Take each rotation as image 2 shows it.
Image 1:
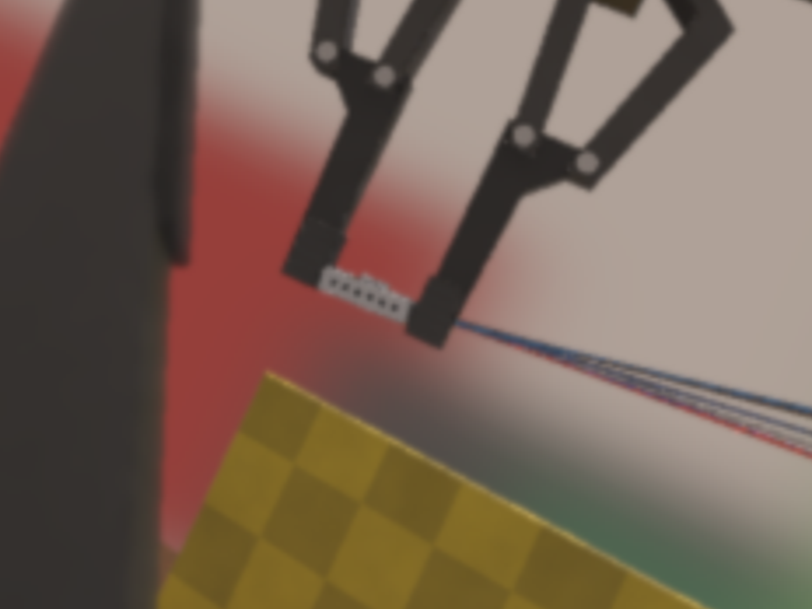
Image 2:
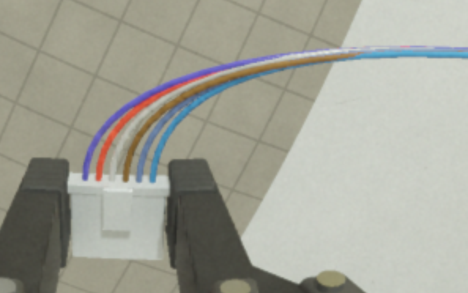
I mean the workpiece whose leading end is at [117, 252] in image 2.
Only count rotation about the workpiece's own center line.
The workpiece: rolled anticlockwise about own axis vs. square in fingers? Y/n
no
